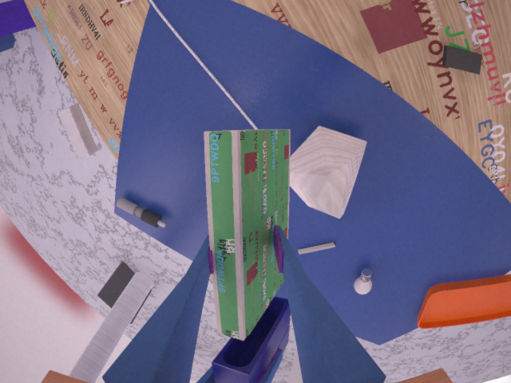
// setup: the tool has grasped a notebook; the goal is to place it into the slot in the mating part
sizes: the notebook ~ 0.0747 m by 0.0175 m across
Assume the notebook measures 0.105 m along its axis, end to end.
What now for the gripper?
It's lined up and straight, so slide it straight in.

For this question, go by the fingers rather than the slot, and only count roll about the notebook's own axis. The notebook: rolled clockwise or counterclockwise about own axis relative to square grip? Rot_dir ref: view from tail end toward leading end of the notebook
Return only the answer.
Clockwise
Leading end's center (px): (257, 300)
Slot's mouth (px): (257, 327)
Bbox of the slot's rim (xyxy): [222, 297, 284, 367]
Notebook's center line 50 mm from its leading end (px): (256, 229)
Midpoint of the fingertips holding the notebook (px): (246, 234)
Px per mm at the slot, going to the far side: 0.9
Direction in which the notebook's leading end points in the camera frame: [0.01, 0.97, 0.23]
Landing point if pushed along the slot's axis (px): (257, 328)
